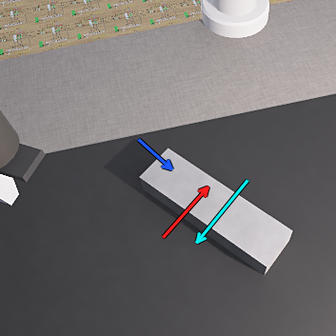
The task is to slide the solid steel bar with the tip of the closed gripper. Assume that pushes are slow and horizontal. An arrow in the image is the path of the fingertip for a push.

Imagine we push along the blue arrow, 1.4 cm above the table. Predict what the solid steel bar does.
It slides along with almost no turn.
